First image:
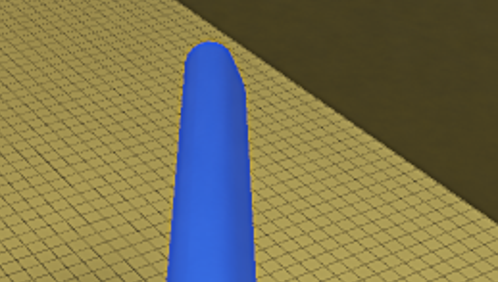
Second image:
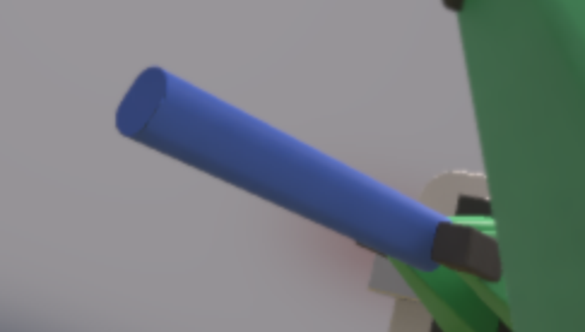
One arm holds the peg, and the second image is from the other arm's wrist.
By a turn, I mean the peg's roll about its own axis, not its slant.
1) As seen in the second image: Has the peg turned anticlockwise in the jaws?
no

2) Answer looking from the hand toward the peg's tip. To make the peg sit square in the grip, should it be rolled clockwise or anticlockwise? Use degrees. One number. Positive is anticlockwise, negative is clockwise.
-24

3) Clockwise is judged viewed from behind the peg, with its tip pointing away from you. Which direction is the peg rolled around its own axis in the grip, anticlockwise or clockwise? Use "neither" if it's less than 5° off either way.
anticlockwise
